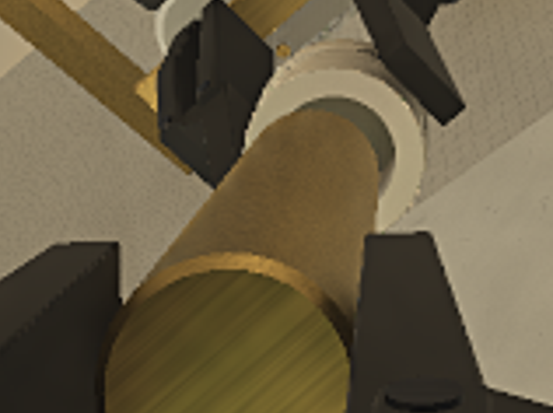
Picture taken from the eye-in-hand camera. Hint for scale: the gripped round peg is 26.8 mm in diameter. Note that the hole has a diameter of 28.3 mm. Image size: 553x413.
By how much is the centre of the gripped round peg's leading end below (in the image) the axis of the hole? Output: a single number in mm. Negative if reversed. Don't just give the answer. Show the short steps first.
Tip at (312, 175), hole at (334, 157)
Gap along the axis ≈ 34.4 mm
Pushed straight in, it lands at (325, 138)
Its miss has a component of 18.8 px toward the top of the picture
Scale that way ≈ 4.31 px/mm
Offset = 18.8 / 4.31 = 4.4 mm
Final answer: -4.4

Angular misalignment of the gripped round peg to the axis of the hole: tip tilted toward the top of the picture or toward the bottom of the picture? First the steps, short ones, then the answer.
Tip at (312, 175)
50 mm back along its center line: (290, 231)
If it were straight, that would be at (283, 254)
The difference has a component of 22.0 px toward the top of the picture
At about 6.24 px/mm, that's 22.0 / 6.24 = 3.5 mm
Its rear end leans asin(3.5 / 50) = 4° that way, so its tip points toward the bottom of the picture
Final answer: Down
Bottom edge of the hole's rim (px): (334, 218)
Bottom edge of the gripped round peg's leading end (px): (312, 236)
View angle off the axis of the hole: 14°
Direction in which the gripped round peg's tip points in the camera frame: [0.01, -0.01, 1.00]
